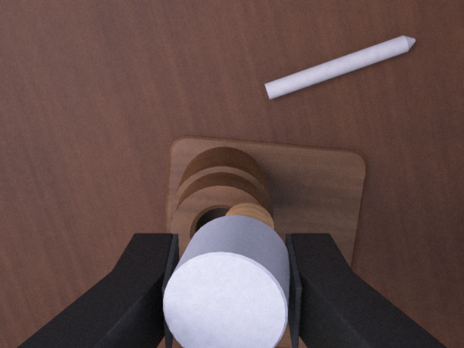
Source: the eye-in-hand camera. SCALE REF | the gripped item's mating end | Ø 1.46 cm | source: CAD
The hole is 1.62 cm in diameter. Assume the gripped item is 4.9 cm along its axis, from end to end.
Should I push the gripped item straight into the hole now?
Not yet. Swing the gripped item's back end 7° right, pivoting on its tip. Shift the gripped item 8.4 mm left and 6.9 mm farther from the camera. Then push it straight in.

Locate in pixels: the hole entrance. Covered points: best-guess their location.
[220, 234]

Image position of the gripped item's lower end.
[249, 224]

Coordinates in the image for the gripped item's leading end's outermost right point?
[267, 225]

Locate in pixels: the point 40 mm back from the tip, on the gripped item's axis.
[230, 290]

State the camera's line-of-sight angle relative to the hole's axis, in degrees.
20°

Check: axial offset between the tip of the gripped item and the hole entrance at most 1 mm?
no

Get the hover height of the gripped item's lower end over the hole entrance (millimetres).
10.4 mm

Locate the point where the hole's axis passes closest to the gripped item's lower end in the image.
[219, 247]

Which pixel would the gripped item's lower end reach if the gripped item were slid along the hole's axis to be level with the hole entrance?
[248, 213]

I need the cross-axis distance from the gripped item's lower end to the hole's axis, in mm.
10.8 mm
